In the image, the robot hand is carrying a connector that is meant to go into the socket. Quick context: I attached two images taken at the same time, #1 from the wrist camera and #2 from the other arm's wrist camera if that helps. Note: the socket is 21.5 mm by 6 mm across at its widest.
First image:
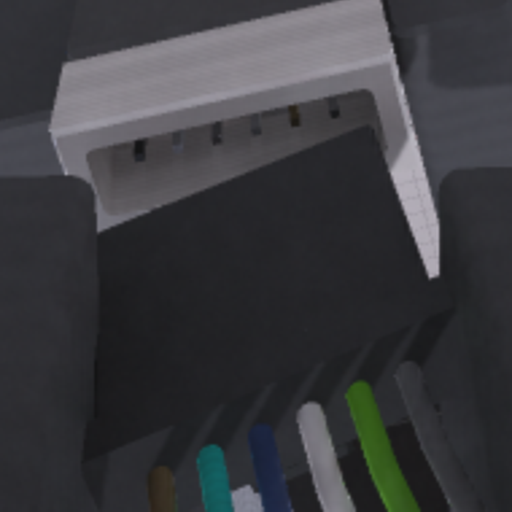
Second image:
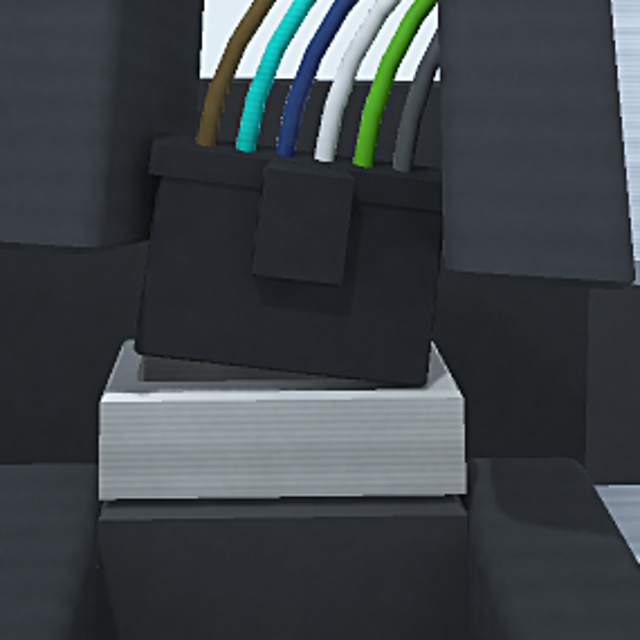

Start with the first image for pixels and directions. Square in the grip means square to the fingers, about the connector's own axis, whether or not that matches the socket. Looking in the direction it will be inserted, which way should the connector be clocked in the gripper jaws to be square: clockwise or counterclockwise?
Clockwise
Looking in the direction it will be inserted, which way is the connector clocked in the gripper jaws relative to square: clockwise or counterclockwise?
Counterclockwise
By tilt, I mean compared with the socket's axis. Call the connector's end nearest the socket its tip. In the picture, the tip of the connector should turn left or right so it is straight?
right
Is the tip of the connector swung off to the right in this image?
No.
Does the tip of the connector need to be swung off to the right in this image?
Yes.
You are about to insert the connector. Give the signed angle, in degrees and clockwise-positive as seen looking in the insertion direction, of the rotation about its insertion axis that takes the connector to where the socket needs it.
+3°
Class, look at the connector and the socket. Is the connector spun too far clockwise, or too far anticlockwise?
anticlockwise
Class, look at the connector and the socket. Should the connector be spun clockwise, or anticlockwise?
clockwise
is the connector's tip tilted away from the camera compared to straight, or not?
yes
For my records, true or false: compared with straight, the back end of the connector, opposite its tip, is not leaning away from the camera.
True
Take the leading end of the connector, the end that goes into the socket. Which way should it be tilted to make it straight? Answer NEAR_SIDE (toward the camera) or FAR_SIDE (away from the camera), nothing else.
NEAR_SIDE
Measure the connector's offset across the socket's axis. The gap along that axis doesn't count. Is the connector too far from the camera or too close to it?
Too far from the camera, by 2.7 mm.
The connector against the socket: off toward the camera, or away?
away
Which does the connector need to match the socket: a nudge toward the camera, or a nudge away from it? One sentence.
It needs a nudge toward the camera.
